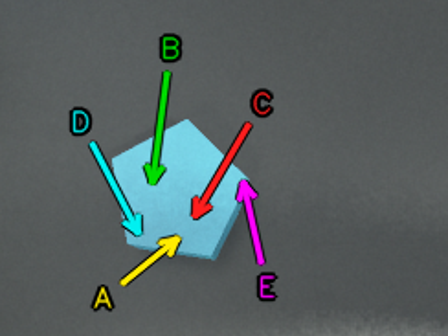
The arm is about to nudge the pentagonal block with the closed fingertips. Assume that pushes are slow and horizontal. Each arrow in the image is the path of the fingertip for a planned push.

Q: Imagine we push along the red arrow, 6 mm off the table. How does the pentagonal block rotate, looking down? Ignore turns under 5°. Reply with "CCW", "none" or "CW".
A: CW

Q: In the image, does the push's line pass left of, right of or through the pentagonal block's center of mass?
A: Right of it

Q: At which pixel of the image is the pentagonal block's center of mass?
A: [181, 197]

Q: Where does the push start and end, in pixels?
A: From [248, 125] to [195, 215]
